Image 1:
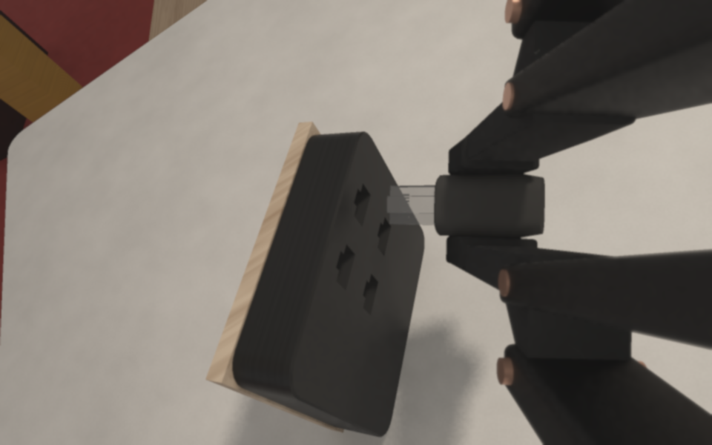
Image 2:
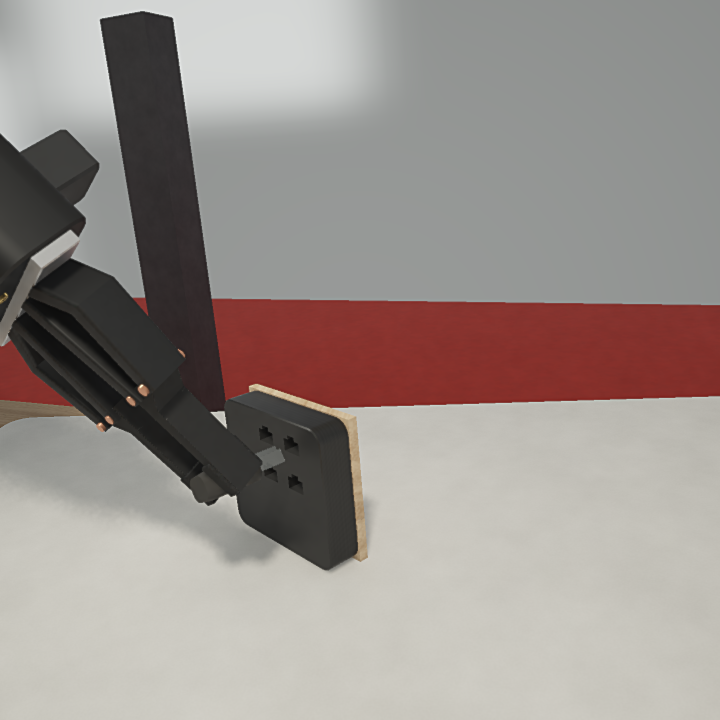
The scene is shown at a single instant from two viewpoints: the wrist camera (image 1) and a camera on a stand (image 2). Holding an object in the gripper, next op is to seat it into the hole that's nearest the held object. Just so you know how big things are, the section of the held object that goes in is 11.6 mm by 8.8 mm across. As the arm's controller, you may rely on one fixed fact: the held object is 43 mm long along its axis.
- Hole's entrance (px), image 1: (362, 205)
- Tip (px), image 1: (393, 205)
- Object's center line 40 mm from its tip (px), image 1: (529, 205)
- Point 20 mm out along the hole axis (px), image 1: (423, 205)
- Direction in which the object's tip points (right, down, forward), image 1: [-0.90, -0.02, 0.44]
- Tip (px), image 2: (277, 457)
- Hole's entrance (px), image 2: (291, 447)
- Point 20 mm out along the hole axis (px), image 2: (258, 460)
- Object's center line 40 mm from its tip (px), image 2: (205, 487)
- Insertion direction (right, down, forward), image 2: [0.73, -0.25, 0.63]
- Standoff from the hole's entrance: 10 mm
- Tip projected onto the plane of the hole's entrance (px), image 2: (292, 450)
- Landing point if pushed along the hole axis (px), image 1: (365, 205)

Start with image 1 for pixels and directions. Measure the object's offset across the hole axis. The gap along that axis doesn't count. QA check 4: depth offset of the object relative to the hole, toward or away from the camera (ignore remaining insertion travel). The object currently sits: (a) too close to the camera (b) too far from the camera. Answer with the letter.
b

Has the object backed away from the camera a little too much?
Yes

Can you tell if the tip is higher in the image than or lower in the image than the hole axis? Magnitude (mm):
0 mm

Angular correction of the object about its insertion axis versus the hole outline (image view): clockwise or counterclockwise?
clockwise

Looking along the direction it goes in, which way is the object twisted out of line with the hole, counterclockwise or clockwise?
It's twisted 29° counterclockwise out of line.
